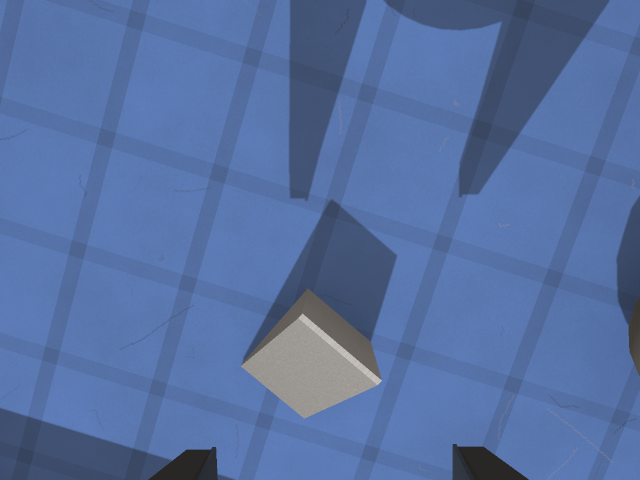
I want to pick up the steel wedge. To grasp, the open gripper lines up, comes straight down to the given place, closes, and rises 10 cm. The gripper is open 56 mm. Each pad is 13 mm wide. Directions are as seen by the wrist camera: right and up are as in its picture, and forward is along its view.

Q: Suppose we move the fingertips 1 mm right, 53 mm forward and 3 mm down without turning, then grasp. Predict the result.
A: It slips out of the fingers as they lift.

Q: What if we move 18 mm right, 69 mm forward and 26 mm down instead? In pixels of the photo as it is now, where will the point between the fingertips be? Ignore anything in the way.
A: (374, 445)

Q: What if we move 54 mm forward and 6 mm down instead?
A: (329, 408)
